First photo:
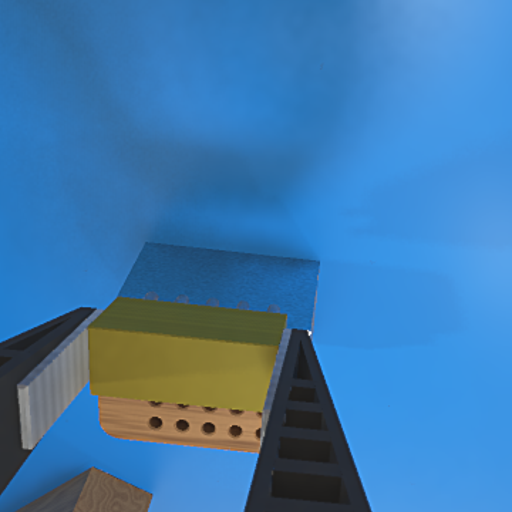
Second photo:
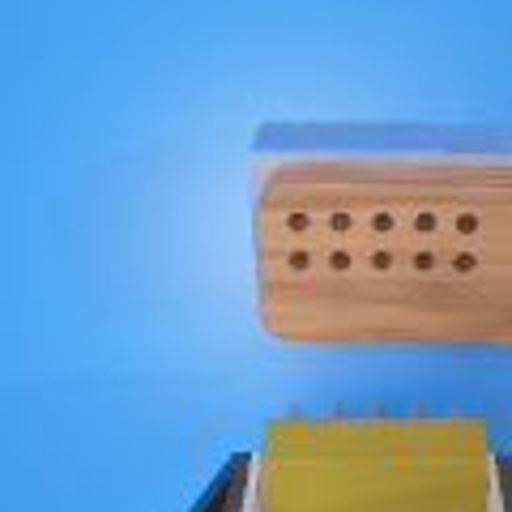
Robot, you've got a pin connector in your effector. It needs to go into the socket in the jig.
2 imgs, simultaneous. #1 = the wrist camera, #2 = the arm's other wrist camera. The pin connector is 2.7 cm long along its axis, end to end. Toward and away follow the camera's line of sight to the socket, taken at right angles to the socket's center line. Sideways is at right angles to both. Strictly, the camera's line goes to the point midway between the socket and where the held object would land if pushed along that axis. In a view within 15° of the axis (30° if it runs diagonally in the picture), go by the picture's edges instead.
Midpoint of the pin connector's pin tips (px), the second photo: (373, 427)
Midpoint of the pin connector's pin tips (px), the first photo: (212, 316)
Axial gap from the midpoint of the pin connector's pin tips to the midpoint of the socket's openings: 7.0 mm
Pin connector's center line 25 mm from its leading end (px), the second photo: (373, 497)
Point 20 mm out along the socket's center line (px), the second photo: (383, 282)
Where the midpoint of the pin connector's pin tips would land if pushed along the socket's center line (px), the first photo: (218, 305)
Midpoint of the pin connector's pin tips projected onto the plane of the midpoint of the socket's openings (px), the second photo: (373, 409)
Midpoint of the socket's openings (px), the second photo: (382, 243)
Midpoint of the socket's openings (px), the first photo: (209, 417)
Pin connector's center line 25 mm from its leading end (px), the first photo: (184, 367)
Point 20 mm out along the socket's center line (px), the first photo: (189, 465)
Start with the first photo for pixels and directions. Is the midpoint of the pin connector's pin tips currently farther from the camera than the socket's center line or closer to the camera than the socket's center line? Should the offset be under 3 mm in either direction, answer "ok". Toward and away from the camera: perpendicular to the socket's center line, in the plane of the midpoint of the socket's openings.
Closer
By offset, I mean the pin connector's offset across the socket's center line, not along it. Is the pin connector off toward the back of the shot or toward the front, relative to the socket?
Toward the front
